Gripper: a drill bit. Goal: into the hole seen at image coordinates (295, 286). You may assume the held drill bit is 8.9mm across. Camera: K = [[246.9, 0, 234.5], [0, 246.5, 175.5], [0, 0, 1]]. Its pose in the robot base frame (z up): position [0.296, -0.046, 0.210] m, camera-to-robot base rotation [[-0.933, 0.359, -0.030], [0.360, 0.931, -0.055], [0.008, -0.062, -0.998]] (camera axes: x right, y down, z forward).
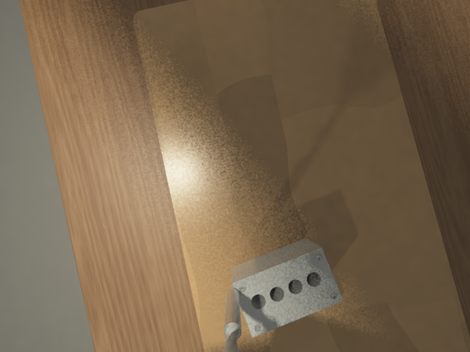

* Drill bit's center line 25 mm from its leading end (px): (232, 312)
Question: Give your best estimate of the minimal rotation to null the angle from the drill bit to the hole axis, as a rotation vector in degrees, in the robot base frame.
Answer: [0, 0, 0]
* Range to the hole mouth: 19.0 cm
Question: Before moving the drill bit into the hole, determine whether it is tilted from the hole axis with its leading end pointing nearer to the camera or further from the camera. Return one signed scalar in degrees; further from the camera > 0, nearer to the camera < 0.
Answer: 0
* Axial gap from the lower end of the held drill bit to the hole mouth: 1.4 mm
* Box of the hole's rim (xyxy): [288, 279, 302, 294]
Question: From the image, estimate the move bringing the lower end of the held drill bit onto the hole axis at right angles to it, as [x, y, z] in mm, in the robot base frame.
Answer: [-41.6, 11.2, 0.0]
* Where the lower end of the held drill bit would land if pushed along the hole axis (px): (232, 293)
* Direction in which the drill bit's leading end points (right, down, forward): [-0.01, 0.06, 1.00]
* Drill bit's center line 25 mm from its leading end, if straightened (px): (232, 312)
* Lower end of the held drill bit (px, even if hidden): (232, 294)
